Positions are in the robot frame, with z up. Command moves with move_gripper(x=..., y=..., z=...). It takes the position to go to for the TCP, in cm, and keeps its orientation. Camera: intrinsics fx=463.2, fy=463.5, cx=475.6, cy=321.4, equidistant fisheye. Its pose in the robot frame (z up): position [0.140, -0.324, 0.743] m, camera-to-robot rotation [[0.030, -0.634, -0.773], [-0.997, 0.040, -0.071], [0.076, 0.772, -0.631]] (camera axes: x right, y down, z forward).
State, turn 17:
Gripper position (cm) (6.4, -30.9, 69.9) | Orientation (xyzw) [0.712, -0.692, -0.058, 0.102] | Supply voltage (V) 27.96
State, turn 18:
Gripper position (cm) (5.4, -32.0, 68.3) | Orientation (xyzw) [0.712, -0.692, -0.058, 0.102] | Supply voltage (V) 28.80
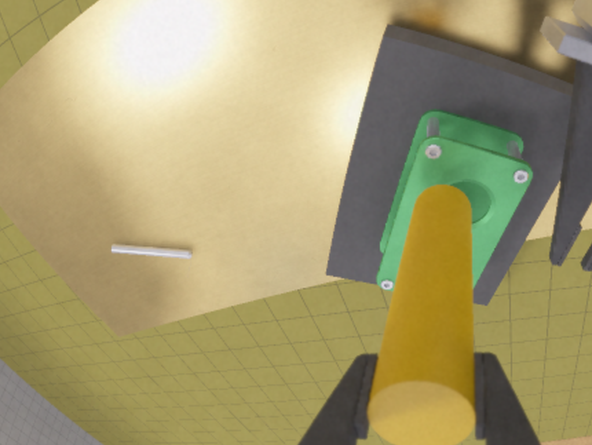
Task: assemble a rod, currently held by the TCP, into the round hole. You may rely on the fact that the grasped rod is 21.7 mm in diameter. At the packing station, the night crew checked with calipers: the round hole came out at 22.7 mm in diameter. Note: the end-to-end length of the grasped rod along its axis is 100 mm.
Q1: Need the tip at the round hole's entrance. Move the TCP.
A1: move_gripper(x=4.6, y=-32.9, z=67.0)
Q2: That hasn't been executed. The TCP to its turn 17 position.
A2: move_gripper(x=6.4, y=-30.9, z=69.9)
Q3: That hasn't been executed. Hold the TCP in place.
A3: move_gripper(x=5.4, y=-32.0, z=68.3)
